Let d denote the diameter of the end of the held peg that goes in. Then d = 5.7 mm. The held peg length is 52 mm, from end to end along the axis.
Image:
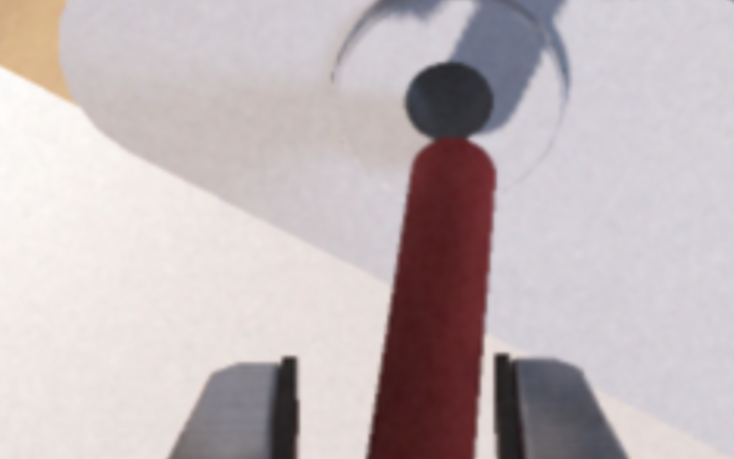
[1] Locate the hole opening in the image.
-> (449, 102)
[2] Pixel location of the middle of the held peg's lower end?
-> (454, 170)
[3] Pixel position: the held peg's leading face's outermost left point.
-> (423, 171)
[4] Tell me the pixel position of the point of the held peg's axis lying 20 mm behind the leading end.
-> (435, 328)
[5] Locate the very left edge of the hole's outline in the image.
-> (404, 104)
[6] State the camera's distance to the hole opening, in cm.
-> 15.6 cm
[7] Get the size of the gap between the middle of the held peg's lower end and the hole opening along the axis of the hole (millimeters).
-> 6
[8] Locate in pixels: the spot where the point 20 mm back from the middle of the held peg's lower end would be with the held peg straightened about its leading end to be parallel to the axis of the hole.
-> (461, 329)
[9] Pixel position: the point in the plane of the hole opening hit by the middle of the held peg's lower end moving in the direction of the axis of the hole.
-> (452, 133)
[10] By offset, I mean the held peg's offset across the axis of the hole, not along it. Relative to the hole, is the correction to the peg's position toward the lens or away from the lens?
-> Toward the lens
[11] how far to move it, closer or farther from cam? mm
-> closer, 2 mm
